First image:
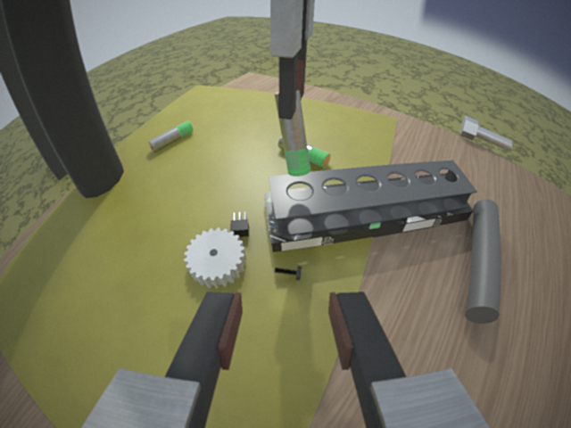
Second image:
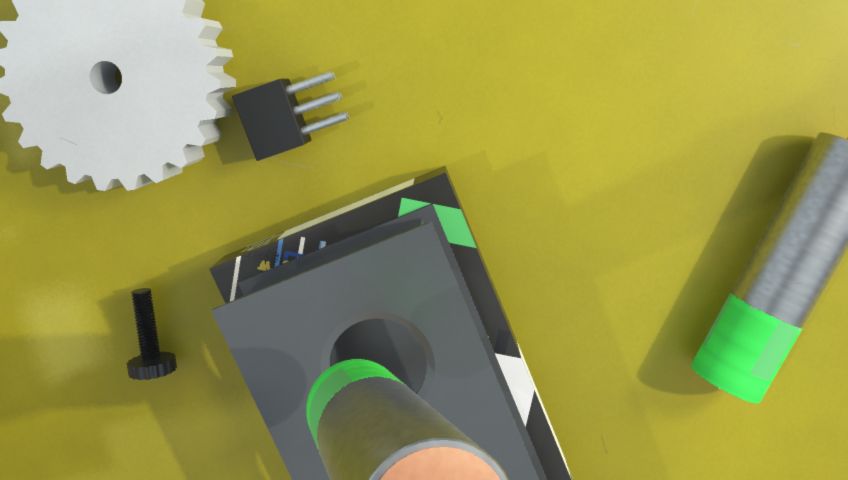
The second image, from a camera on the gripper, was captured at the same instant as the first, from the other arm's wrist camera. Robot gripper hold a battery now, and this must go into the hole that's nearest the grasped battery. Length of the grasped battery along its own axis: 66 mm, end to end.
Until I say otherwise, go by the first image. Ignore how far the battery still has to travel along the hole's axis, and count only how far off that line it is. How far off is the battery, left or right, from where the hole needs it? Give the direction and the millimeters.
0.9 mm left
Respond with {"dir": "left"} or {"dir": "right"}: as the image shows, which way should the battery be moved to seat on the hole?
{"dir": "right"}
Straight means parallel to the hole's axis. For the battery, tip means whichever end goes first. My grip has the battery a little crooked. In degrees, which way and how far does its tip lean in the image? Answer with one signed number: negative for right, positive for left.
-9°
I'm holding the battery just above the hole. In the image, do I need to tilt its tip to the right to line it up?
No
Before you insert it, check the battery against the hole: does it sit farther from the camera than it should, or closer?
Closer
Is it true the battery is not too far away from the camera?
Yes
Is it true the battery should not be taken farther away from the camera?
No
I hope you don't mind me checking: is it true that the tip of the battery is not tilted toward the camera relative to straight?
No
